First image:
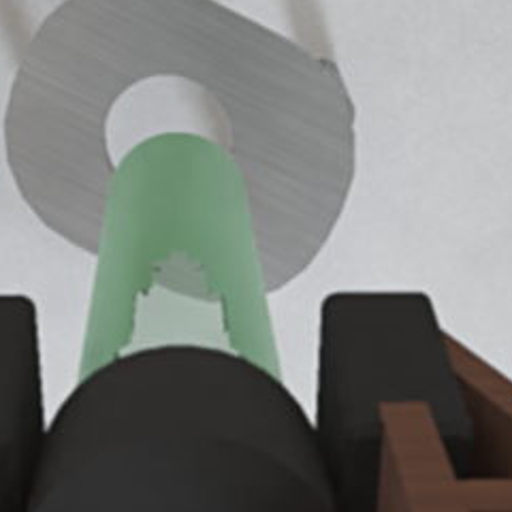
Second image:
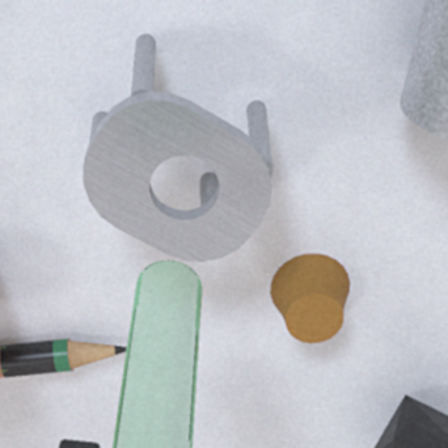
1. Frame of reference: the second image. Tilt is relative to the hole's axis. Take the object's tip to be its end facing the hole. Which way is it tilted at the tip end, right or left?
right
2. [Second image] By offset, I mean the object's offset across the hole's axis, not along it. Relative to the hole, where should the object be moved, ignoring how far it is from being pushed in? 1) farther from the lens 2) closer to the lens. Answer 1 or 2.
2
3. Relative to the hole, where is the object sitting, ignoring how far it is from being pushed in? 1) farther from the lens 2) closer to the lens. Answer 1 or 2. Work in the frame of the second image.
1
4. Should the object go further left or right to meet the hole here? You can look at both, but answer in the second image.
right
